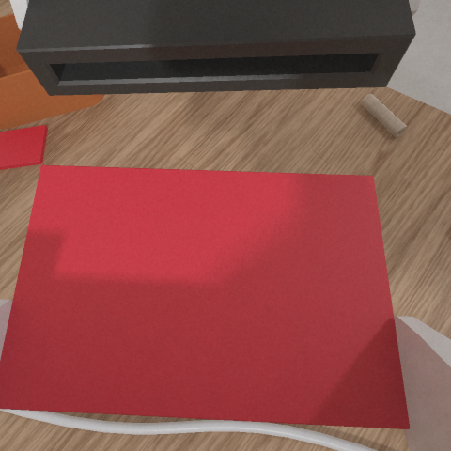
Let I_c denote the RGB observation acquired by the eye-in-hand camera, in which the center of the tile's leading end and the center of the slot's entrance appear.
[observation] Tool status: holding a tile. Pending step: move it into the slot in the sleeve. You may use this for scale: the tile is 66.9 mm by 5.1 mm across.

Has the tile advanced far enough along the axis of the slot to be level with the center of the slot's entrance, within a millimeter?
No

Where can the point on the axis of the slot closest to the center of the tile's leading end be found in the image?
(204, 159)

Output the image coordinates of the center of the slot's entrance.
(207, 70)

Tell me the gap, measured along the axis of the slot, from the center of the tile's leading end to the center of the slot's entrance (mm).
20.9

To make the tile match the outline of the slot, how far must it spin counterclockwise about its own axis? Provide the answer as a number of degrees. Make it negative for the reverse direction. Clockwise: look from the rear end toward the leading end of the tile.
5

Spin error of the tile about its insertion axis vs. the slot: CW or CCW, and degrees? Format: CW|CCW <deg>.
CW 5

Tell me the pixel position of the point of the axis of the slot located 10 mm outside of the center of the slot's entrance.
(206, 110)

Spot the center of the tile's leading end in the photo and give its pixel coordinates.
(205, 175)

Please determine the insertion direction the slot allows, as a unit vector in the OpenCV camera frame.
[0.04, -0.93, 0.38]

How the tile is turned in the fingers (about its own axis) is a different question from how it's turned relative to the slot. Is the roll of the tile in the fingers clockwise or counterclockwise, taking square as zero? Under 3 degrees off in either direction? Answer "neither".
neither

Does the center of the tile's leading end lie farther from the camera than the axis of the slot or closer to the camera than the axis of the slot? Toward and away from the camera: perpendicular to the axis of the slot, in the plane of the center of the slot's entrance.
Farther

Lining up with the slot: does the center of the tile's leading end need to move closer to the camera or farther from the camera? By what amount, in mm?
7.2 mm closer

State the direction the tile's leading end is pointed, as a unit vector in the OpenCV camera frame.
[0.04, -0.93, 0.38]
